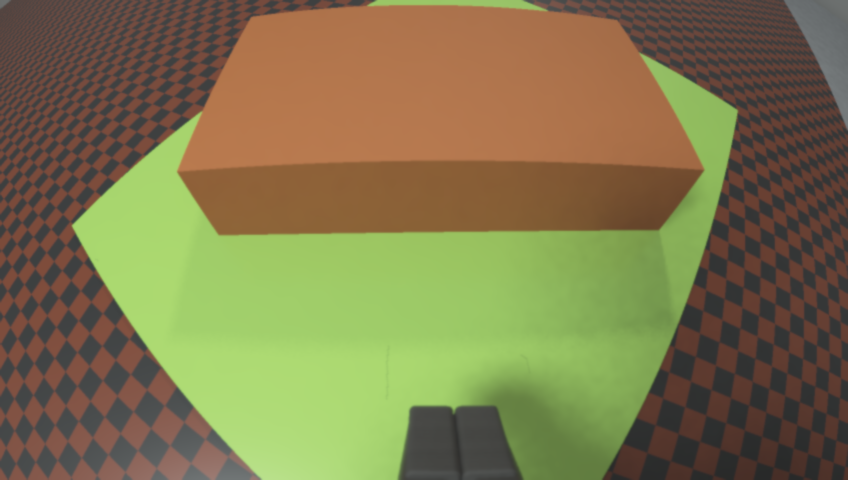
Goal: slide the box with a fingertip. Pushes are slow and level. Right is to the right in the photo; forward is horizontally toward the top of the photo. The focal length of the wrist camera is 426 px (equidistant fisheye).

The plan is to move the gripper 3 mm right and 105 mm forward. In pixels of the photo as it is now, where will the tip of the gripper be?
(449, 110)

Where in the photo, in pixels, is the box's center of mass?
(442, 102)

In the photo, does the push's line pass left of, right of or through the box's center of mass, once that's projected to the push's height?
Through it

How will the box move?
It slides along with almost no turn.

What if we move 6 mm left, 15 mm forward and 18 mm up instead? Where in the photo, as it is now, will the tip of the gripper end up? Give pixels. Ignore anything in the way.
(429, 346)

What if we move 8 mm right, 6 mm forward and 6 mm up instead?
(489, 397)

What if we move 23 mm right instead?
(550, 424)
